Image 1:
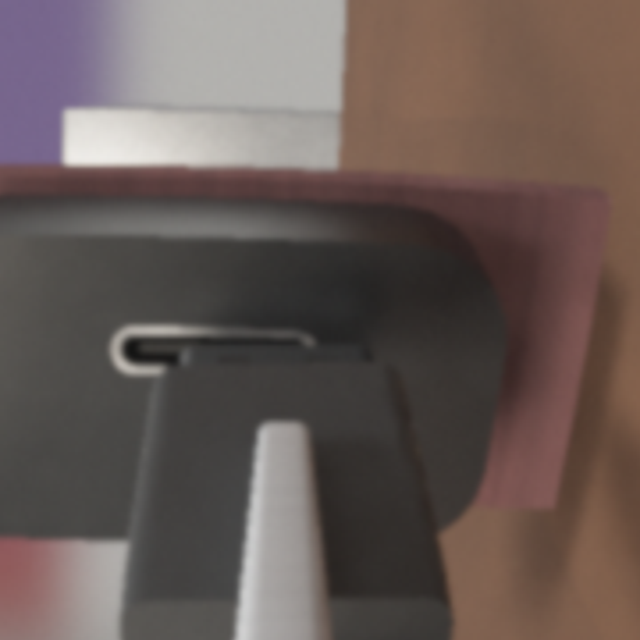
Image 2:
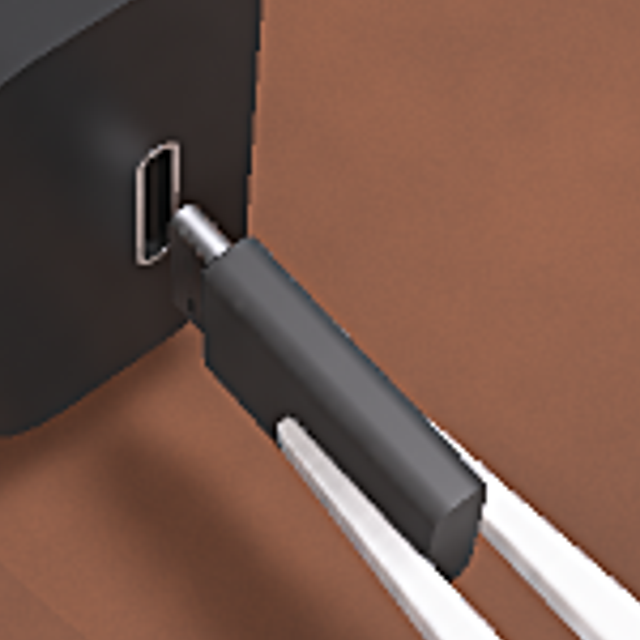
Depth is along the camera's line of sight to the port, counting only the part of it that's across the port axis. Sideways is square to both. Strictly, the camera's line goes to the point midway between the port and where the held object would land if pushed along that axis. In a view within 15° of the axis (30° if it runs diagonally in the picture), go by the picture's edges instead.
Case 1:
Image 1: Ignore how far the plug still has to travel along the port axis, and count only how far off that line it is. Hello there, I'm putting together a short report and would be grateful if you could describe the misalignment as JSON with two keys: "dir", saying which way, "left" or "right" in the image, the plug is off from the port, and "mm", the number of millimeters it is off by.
{"dir": "right", "mm": 7.3}

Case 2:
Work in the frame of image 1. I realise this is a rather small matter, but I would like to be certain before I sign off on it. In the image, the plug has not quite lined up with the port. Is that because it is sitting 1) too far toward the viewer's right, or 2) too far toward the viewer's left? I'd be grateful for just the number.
1

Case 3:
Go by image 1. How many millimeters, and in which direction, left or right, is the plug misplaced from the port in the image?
7.3 mm, right

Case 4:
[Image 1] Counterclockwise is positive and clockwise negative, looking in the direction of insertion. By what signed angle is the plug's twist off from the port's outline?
+2.6°

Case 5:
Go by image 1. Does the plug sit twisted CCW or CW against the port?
It sits twisted 2.6° CCW.

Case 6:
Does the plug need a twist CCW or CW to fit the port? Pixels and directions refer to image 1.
It needs a 2.6° twist CW.

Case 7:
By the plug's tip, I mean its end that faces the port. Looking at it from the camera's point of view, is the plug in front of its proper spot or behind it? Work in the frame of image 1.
front
